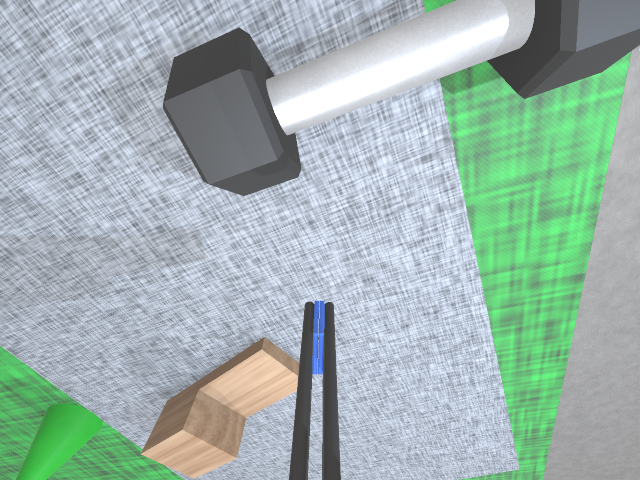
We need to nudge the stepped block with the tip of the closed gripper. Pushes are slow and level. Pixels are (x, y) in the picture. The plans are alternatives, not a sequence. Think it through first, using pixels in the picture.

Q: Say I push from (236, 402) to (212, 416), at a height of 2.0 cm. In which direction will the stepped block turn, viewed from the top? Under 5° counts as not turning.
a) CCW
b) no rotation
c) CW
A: Center of mass: (214, 414)
Looking along the push, its line passes 0.1 cm right of the center of mass.
That leaves almost no lever to turn it.
Answer: b

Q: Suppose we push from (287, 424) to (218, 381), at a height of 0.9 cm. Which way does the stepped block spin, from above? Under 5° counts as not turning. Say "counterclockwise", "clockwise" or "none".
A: Center of mass: (214, 414)
Looking along the push, its line passes 2.7 cm right of the center of mass.
Pushing on the right turns it counterclockwise.
Answer: counterclockwise
